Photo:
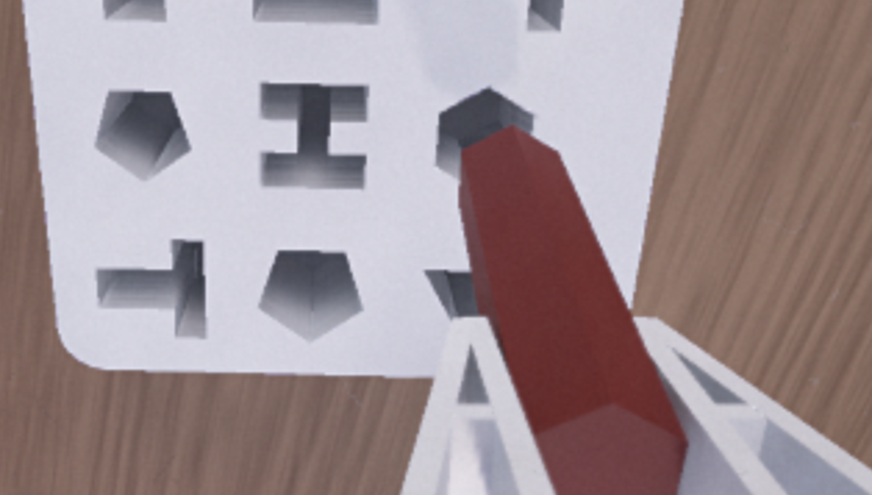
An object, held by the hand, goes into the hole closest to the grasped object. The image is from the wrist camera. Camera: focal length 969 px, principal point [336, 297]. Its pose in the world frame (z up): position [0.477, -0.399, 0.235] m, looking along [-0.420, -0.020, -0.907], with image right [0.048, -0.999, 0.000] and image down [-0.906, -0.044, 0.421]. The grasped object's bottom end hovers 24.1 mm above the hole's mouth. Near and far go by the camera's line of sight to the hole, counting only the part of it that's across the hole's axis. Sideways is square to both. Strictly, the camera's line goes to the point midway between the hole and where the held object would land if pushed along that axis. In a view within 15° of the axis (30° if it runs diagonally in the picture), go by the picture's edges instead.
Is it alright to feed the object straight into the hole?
Not yet. Tilt the object's back end 4° to the right and 4° nearer to the camera, pivoting on its leading end. Shift the object 0.8 mm to the left. Then push it straight in.
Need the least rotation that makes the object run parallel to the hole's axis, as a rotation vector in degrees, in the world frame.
[1, 6, 0]
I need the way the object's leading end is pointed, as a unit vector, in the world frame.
[0.10, -0.03, -1.00]
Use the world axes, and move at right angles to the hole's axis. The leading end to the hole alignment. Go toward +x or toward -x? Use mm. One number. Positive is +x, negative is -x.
-0.4
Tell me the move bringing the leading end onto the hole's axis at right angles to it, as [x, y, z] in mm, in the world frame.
[-0.4, 0.8, 0.0]
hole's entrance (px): [484, 141]
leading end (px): [507, 177]
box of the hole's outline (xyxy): [435, 90, 533, 190]
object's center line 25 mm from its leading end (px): [527, 240]
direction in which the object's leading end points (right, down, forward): [0.03, -0.50, 0.86]
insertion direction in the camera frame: [0.00, -0.42, 0.91]
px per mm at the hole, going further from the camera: 4.7
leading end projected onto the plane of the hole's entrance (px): [488, 140]
